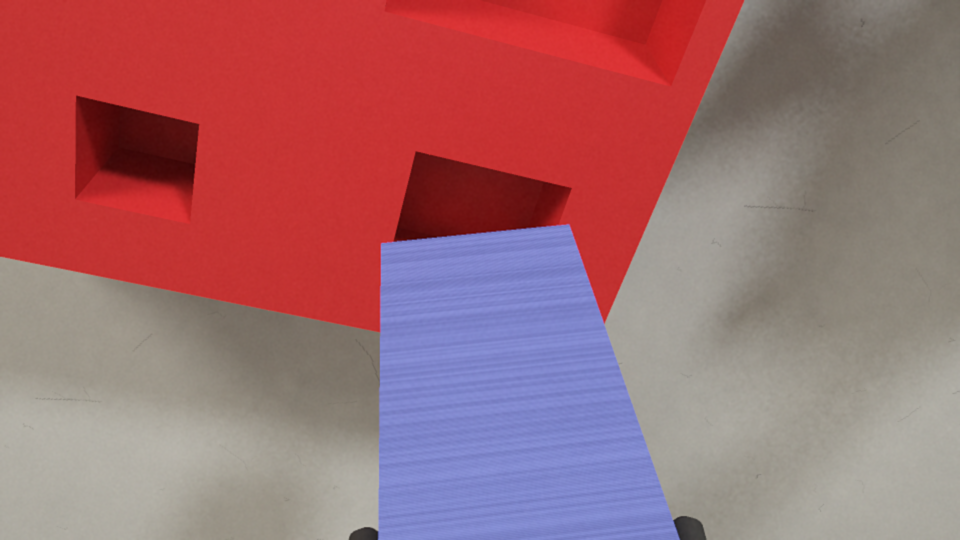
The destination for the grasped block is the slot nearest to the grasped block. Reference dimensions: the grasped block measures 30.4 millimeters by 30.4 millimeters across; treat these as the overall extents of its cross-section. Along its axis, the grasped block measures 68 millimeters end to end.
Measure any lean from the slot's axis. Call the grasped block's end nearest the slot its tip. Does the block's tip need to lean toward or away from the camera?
It needs to lean away from the camera.
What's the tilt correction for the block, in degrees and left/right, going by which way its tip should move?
4° right
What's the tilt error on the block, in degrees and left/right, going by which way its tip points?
4° left
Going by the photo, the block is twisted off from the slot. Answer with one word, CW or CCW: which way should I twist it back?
CW
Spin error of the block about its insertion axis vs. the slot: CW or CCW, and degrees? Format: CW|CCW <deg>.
CCW 19
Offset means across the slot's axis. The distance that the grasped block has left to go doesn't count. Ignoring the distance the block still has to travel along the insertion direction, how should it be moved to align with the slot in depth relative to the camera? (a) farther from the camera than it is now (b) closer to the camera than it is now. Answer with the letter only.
a
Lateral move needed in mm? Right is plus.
-1 mm
